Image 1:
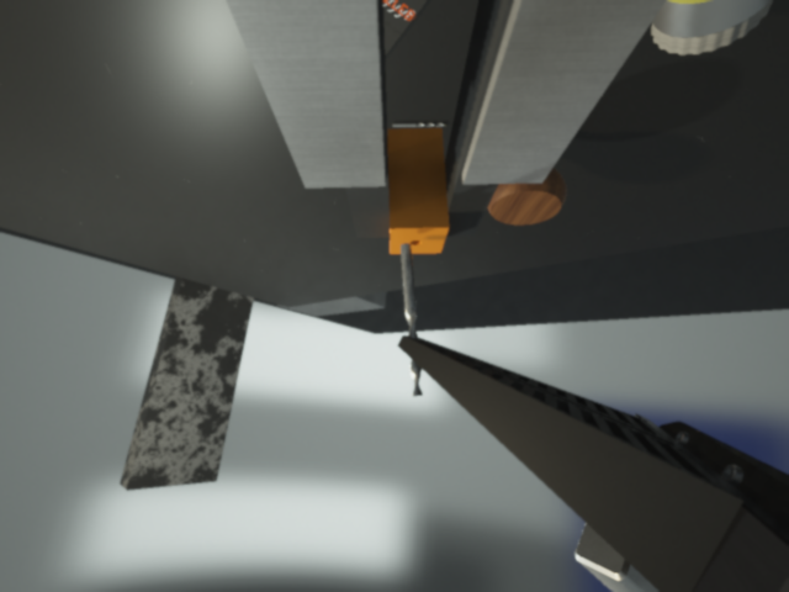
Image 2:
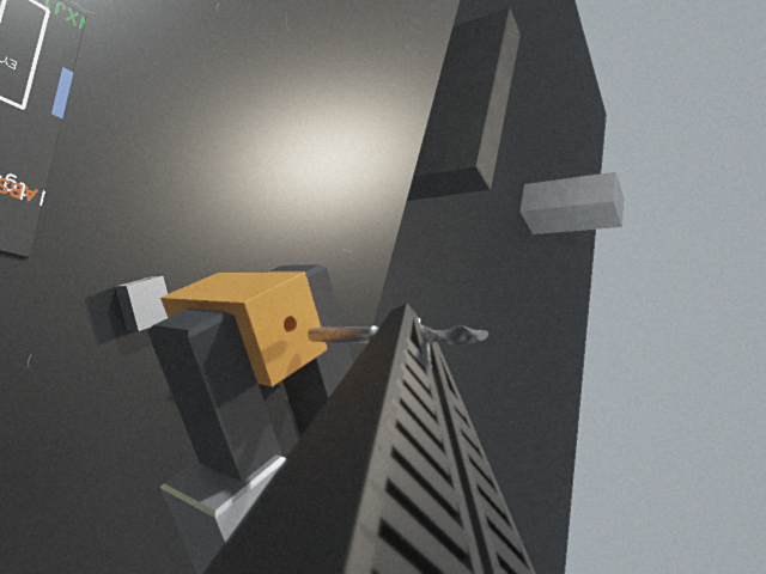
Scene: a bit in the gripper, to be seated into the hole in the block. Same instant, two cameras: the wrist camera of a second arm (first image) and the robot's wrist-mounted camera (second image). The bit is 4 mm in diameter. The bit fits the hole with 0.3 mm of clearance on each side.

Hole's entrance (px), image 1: (415, 242)
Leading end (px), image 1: (405, 244)
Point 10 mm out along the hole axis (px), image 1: (416, 267)
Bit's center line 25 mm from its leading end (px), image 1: (410, 310)
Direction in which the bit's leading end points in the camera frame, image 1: [-0.07, -0.98, 0.17]
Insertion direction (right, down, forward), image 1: [-0.02, -0.96, 0.27]
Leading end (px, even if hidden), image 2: (312, 334)
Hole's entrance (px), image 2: (290, 324)
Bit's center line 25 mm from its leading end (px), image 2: (377, 334)
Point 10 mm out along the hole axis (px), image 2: (315, 326)
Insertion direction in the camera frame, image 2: [-0.76, -0.01, 0.65]
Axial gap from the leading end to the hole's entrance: 2.7 mm
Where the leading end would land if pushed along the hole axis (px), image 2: (306, 333)
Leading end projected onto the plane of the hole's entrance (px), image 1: (405, 237)
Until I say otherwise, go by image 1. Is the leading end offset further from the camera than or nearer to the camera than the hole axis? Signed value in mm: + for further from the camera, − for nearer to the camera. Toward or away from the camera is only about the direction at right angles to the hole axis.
-5.0
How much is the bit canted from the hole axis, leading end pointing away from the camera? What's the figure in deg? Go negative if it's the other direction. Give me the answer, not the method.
-6
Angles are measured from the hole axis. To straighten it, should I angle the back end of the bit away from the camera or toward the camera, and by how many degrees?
Toward the camera, 6 degrees
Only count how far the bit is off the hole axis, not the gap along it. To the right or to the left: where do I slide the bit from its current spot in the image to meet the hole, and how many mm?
To the right, 3.8 mm
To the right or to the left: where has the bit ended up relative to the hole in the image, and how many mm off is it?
To the left, 3.8 mm
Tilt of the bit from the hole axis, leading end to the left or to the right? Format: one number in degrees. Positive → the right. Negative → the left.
-2
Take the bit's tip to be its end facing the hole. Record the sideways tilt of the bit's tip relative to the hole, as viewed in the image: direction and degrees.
Left, 2°
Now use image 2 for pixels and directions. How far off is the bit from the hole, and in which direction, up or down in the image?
2.1 mm down
